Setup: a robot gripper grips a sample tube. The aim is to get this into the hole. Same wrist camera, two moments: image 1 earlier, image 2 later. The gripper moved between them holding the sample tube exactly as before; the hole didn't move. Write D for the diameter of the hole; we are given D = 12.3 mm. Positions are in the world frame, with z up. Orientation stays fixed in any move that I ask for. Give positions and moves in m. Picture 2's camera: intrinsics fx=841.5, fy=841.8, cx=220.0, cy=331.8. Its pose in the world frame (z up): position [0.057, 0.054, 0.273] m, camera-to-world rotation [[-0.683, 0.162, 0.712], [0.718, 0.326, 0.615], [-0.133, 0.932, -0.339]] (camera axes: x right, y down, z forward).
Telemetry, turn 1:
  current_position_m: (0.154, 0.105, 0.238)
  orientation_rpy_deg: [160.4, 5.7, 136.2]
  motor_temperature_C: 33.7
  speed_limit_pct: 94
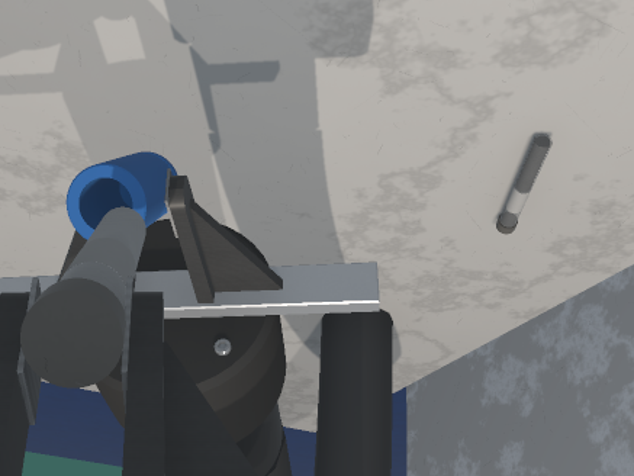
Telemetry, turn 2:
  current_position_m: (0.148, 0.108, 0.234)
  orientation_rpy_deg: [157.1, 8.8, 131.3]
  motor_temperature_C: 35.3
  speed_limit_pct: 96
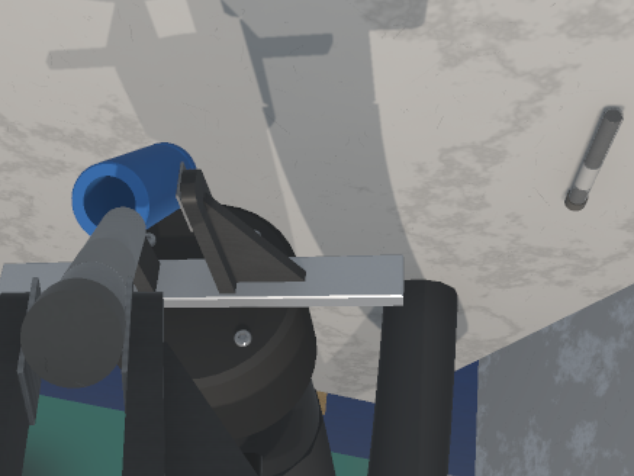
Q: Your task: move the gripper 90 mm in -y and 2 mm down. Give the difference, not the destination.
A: (0.000, -0.090, -0.002)
